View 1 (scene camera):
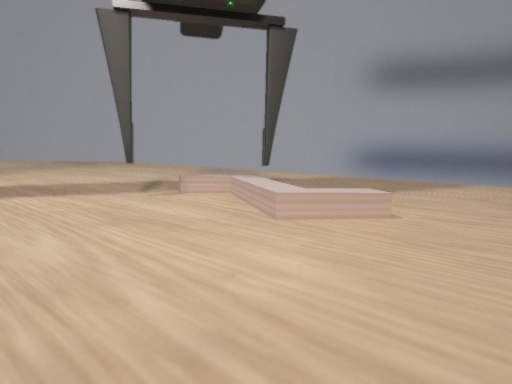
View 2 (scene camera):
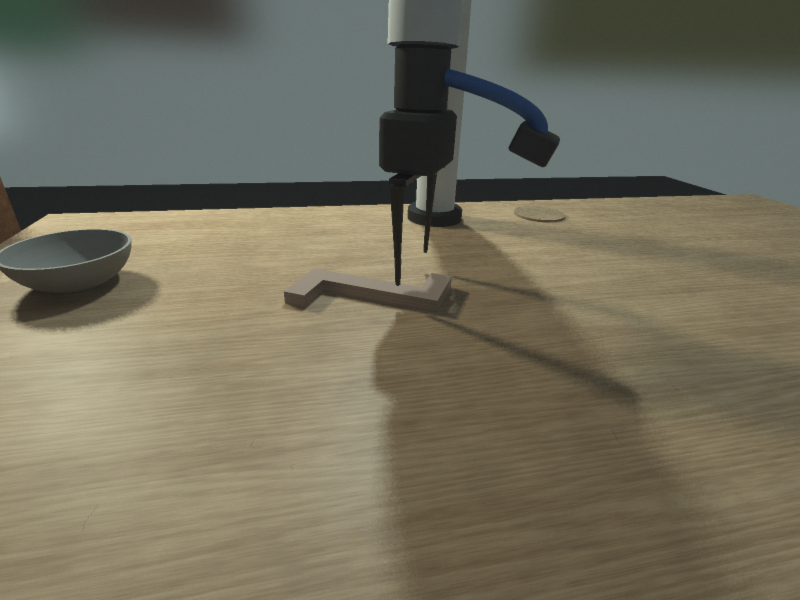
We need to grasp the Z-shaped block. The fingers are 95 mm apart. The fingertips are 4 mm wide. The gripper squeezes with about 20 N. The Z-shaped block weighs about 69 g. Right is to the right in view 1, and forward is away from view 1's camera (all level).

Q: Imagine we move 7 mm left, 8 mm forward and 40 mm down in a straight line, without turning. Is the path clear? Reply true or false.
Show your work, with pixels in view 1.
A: Path of the gripper's tip: (200, 164) to (192, 215)
Height above the table: 23 mm to -16 mm
After 10 mm, a finger hits the Z-shaped block at (260, 178).
Answer: false
